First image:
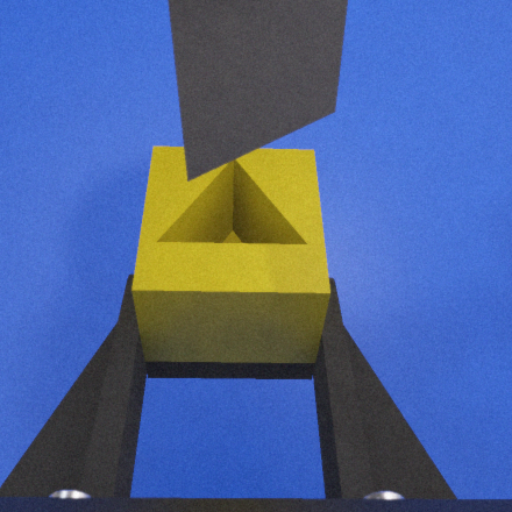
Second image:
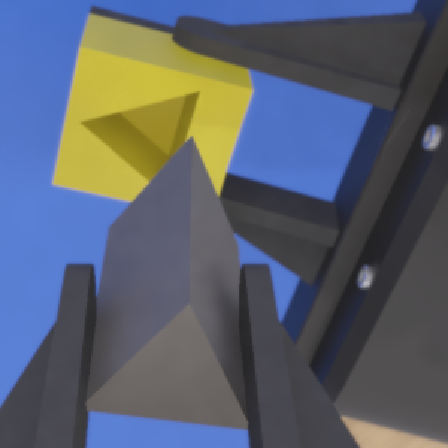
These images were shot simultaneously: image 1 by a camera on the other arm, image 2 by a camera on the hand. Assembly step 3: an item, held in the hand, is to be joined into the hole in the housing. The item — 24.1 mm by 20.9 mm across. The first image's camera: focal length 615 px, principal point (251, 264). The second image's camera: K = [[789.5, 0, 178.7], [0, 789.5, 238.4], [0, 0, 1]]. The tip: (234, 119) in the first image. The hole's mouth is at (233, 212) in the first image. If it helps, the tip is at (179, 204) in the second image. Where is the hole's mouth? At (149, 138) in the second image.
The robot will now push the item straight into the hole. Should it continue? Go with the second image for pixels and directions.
No. Roll the item 36 degrees clockwise, as seen from its back end. Move the item 5.9 mm left and 1.4 mm toward the camera. Then push it straight in.
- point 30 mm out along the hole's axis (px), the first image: (235, 54)
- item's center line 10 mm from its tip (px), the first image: (232, 51)
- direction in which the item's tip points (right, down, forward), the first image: [0.01, 0.66, 0.75]
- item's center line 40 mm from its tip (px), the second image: (173, 360)
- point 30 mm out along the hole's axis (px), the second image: (145, 215)
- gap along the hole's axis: 23.8 mm
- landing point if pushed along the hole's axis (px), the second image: (178, 145)
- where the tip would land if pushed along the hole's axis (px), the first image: (232, 238)
